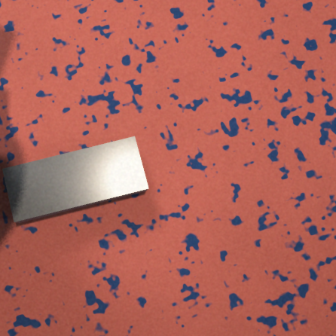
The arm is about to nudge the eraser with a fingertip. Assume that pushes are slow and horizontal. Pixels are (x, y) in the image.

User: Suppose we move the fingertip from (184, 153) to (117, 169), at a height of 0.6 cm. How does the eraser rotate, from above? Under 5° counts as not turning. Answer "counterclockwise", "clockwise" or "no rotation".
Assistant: no rotation
